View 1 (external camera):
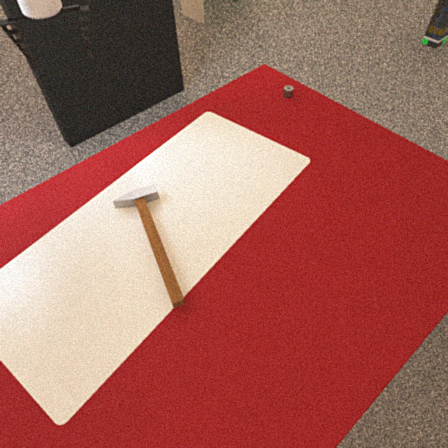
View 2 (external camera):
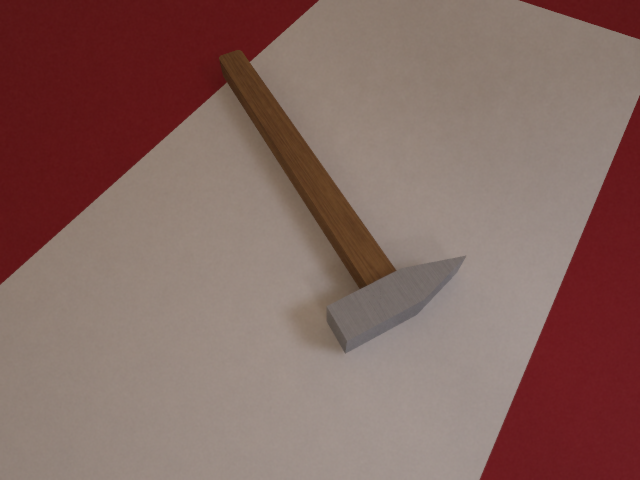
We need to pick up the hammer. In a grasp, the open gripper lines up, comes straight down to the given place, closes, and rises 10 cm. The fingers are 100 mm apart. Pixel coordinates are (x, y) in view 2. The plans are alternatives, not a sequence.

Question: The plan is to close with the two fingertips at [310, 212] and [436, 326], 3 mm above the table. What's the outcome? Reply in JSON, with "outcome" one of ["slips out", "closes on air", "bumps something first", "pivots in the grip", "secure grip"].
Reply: {"outcome": "bumps something first"}

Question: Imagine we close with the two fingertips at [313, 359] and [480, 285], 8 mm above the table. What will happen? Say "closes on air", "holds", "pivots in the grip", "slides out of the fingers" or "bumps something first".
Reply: slides out of the fingers

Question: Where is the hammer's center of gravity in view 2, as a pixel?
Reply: [371, 276]

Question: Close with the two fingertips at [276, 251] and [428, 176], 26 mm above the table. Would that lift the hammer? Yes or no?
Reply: No

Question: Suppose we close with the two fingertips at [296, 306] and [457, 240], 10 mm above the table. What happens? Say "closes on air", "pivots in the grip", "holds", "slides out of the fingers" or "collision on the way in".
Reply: holds

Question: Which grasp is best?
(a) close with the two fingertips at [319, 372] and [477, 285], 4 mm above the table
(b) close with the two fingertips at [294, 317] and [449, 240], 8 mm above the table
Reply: (b)

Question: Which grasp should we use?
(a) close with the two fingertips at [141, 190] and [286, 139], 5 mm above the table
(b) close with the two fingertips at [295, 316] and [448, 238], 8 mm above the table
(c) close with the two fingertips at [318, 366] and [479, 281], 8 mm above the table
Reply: (b)

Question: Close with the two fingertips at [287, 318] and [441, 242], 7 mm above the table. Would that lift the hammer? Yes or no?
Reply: Yes

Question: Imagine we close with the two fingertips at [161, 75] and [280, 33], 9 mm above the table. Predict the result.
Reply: The fingers miss it, and close on air.
